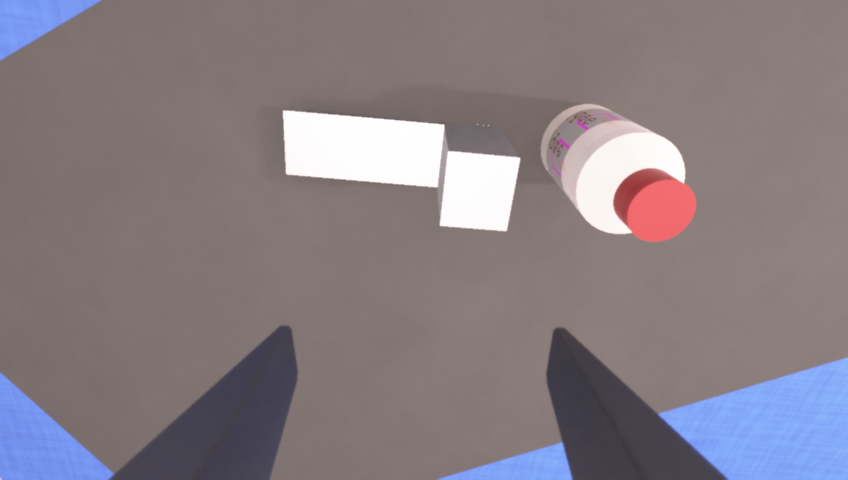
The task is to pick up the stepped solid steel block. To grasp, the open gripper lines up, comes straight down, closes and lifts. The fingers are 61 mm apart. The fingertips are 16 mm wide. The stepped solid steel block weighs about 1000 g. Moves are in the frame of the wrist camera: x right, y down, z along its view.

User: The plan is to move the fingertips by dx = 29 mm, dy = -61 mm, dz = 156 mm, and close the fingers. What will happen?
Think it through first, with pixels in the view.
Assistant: Open fingertips: [420, 181] and [524, 182]
Their height above the table: 31 mm
Way in: clear.
The fingers overlap it by 39 mm from their tips.
Width at the pads: 35 mm
Once gripped, the pads press on it head-on.
Weight: about 1000 g
Center of mass: [438, 164], 20 mm horizontally from the middle of where it's gripped
The pads can hold that.
Answer: It's held firmly, and lifts cleanly.
